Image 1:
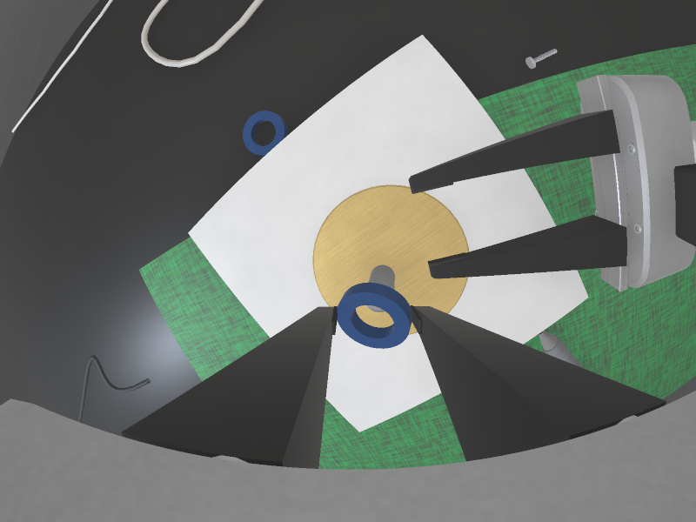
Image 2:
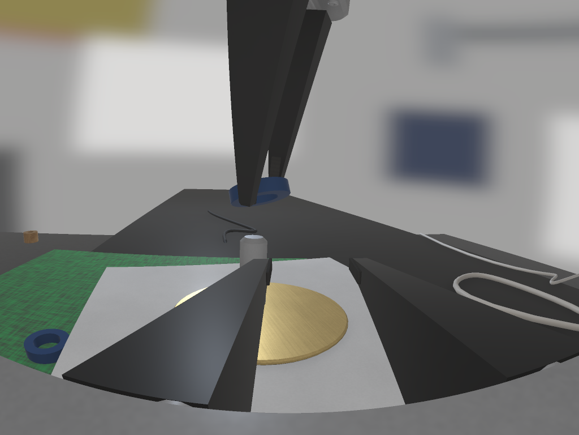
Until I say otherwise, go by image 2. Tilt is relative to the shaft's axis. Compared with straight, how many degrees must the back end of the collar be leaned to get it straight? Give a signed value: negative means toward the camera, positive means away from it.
-17.0°
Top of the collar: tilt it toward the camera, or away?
Toward
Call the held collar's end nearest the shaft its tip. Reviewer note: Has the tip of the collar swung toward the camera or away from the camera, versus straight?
The tip has swung 17.0° toward the camera.
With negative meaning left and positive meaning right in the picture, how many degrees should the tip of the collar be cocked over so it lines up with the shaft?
-12.5°
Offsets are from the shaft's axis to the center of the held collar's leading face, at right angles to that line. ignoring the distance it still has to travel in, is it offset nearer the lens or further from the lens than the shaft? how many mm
nearer the lens, 1 mm
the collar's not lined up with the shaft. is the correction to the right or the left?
to the left
